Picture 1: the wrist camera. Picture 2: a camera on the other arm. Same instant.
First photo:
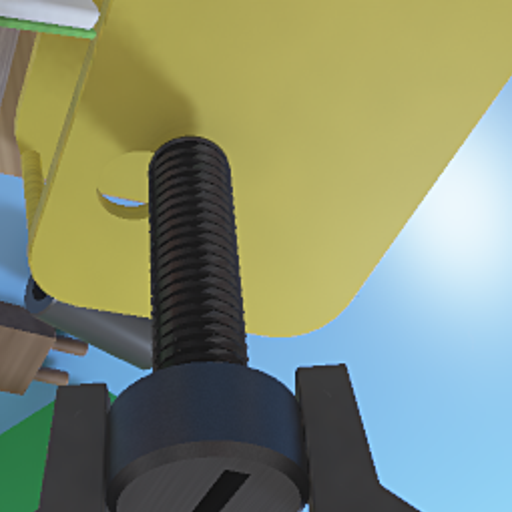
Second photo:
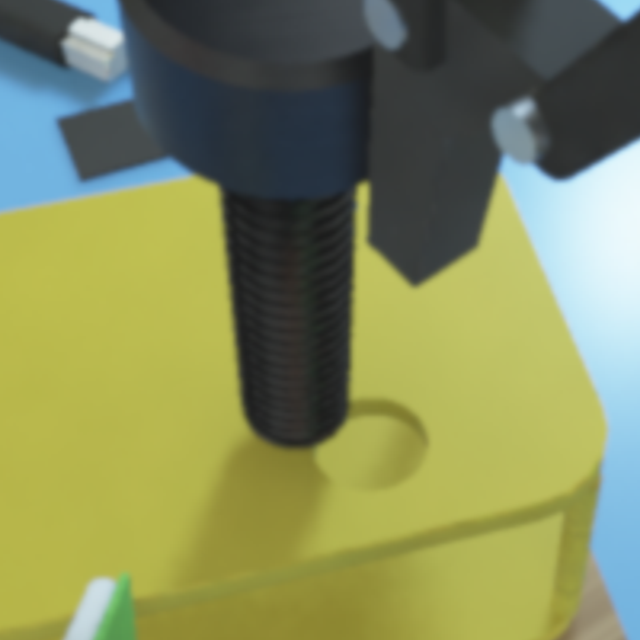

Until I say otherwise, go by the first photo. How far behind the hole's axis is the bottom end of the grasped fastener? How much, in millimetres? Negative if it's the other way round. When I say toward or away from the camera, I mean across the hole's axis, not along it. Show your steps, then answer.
The first photo: tip at (189, 168), hole at (137, 186)
The second photo: tip at (295, 405), hole at (370, 443)
Let g be the gap along the axis, d the offset away from the first photo's camera, and s the offset to the right in the first photo
s ≈ 10.5 mm
In the first photo it looks -1.4 mm out along the axis: 0.64 g + 0.77 d - 0.03 s = -1.4
In the second photo it looks -10.2 mm across the axis (right is positive): 0.75 d - 0.66 s = -10.2
Solving: g = 3.6 mm, d = -4.4 mm
So: -4.4
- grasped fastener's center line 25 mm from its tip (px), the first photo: (194, 261)
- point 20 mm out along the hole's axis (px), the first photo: (151, 256)
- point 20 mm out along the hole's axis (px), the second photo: (363, 352)
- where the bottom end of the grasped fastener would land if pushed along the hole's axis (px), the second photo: (298, 420)
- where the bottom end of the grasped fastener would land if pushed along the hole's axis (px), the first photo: (185, 156)
